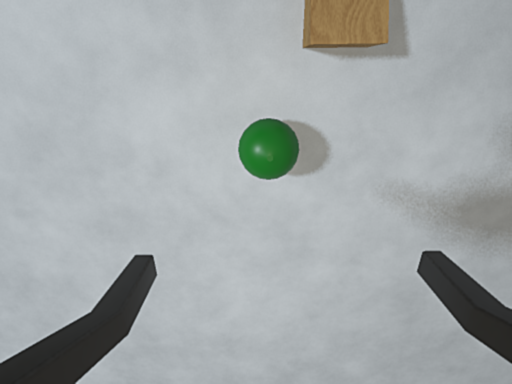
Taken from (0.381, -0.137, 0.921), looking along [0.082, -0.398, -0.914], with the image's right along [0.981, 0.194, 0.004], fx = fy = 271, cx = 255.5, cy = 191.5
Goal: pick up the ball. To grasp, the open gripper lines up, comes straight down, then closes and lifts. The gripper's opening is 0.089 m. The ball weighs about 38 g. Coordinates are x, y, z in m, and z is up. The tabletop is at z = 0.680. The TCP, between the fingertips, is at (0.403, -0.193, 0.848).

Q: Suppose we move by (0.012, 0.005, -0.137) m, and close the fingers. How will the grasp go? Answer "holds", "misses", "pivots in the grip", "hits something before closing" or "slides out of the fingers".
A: holds
